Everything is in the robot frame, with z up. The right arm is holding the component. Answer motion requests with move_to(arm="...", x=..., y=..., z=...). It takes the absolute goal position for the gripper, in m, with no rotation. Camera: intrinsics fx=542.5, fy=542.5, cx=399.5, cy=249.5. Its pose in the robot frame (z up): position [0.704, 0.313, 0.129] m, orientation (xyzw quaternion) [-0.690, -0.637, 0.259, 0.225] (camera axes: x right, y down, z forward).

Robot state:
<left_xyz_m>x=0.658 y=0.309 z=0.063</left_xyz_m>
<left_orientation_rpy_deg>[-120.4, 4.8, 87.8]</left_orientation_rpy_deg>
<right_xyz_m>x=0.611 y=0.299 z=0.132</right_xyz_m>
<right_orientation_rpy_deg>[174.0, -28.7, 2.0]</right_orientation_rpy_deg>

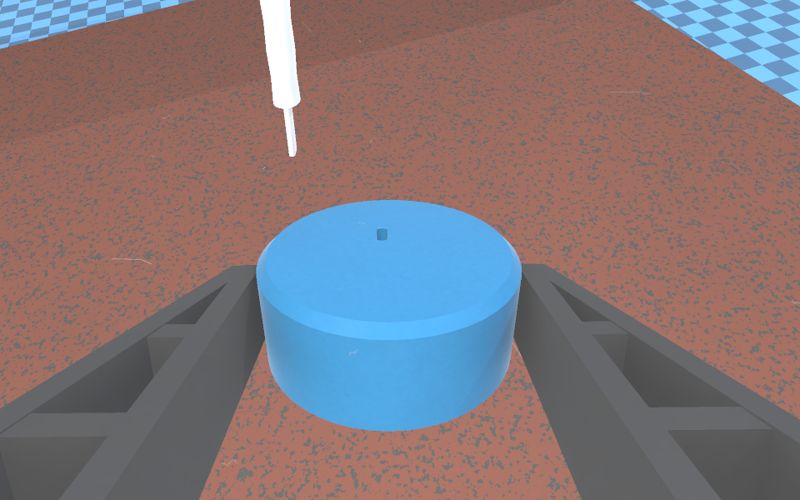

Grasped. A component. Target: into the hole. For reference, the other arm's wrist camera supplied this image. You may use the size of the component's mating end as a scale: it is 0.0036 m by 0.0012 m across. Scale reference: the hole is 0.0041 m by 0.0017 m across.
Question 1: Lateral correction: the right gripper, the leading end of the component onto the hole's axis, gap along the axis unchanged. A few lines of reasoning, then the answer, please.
Now at x=0.611 y=0.299 z=0.132
Move by x=0.026 y=0.017 z=0.008
x: 0.611 + 0.026 = 0.637
y: 0.299 + 0.017 = 0.316
z: 0.132 + 0.008 = 0.140
Answer: move_to(arm="right", x=0.637, y=0.316, z=0.140)

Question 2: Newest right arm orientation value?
[174.0, -28.7, 2.0]

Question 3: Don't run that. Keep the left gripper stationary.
move_to(arm="left", x=0.658, y=0.309, z=0.063)
